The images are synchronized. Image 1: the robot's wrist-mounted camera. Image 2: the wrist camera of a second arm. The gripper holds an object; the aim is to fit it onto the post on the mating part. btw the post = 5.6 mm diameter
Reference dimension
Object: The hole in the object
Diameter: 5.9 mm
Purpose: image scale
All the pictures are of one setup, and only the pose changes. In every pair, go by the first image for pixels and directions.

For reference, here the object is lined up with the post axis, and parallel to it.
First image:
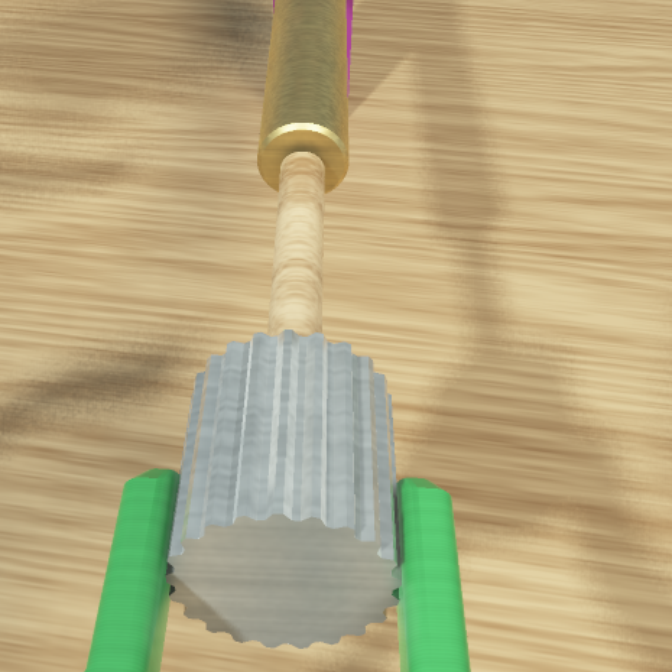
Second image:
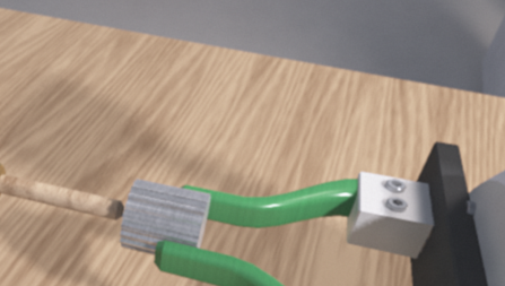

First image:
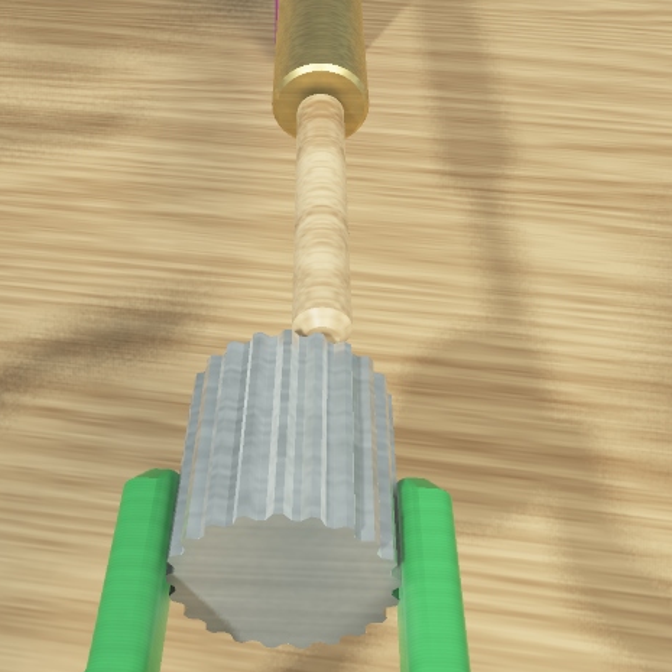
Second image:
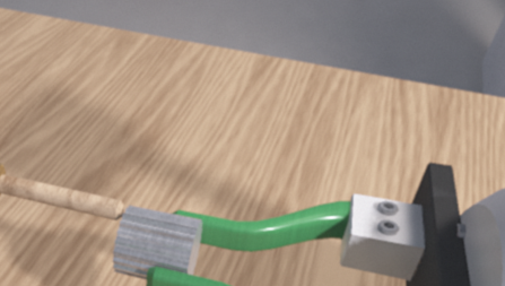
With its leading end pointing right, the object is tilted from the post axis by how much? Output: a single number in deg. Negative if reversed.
+1.0
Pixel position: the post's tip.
(322, 338)
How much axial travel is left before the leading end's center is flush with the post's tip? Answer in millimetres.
1.3 mm
